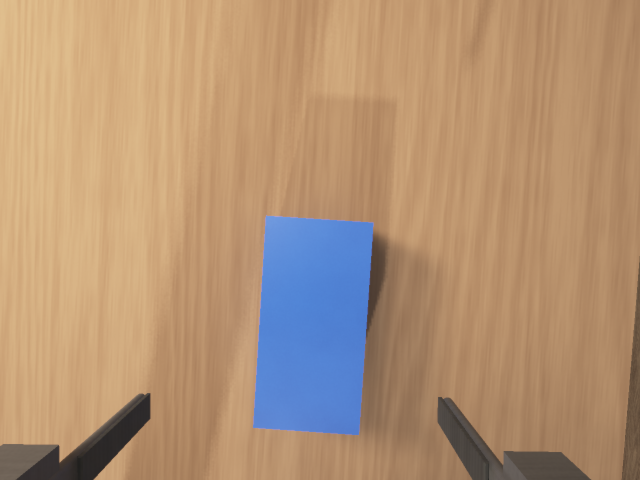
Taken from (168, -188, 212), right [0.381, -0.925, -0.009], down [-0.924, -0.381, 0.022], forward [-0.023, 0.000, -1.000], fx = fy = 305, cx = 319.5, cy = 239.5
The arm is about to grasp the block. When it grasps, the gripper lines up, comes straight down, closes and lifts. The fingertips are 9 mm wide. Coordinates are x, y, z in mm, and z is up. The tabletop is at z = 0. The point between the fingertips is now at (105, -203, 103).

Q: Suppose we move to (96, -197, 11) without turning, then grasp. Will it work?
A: Yes.

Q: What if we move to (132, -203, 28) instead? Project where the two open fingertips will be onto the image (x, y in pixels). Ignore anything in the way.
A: (235, 296) and (408, 298)

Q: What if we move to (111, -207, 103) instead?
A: (166, 395) and (453, 399)
